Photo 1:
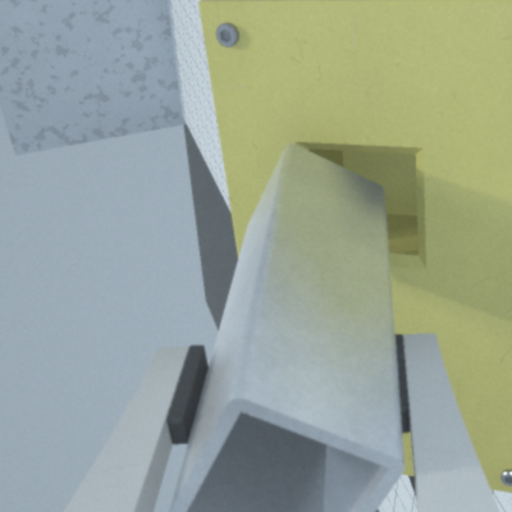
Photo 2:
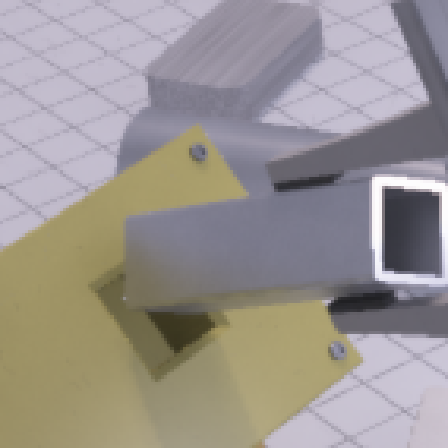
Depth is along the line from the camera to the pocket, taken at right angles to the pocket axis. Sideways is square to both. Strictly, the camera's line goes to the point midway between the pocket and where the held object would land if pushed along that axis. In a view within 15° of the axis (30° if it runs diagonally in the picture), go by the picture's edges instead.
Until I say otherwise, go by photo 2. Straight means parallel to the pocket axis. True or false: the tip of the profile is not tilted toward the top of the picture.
False
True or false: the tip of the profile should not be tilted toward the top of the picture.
True
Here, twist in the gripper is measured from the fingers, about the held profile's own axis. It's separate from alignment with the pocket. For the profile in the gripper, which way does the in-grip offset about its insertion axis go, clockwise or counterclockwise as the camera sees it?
clockwise
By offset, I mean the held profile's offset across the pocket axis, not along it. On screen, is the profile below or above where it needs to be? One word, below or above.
above
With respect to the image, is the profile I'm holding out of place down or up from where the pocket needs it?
up
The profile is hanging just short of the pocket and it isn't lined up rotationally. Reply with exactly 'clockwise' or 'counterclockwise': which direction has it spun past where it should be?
clockwise
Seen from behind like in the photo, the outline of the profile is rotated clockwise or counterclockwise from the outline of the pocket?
clockwise
